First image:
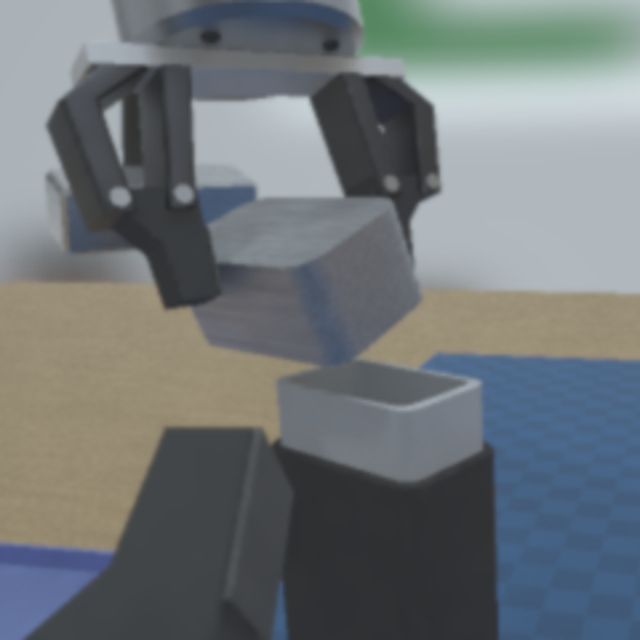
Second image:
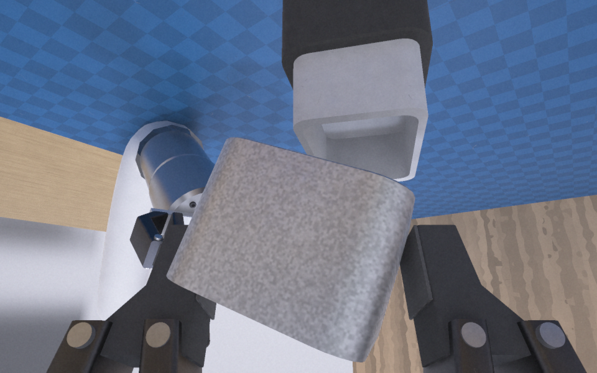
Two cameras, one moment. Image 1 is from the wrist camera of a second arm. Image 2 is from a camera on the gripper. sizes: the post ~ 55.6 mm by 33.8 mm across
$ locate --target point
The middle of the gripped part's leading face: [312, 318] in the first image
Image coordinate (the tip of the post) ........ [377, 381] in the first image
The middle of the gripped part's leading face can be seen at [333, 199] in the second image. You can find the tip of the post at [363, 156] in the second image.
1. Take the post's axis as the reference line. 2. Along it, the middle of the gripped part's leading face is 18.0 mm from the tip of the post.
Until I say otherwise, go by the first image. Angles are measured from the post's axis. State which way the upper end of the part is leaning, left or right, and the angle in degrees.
Left, 16 degrees
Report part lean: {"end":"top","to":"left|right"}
{"end":"top","to":"left"}
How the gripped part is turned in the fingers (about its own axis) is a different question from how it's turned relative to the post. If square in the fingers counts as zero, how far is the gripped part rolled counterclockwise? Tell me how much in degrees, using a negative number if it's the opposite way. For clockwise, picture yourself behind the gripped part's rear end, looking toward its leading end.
+16
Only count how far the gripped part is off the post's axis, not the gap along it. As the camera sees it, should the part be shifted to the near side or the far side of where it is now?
the near side
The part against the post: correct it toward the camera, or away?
toward the camera
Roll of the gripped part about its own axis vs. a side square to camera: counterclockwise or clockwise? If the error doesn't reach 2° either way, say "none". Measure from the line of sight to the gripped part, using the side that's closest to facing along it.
Counterclockwise
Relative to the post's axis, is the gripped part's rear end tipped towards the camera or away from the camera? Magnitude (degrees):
15° towards
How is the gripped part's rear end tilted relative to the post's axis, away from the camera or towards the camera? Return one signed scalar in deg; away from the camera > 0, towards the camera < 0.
-15
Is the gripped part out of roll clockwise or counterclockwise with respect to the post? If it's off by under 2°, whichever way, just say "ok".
ok
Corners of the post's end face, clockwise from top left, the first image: [268, 380], [353, 356], [488, 381], [407, 412]
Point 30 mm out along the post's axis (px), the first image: [371, 278]
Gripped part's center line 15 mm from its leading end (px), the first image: [294, 273]
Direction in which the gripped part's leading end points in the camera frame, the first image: [0.24, 0.84, 0.49]
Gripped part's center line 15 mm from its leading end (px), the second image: [313, 254]
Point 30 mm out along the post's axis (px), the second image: [369, 253]
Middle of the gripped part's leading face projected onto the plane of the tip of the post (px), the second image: [331, 136]
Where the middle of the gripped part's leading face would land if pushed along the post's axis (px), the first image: [317, 378]
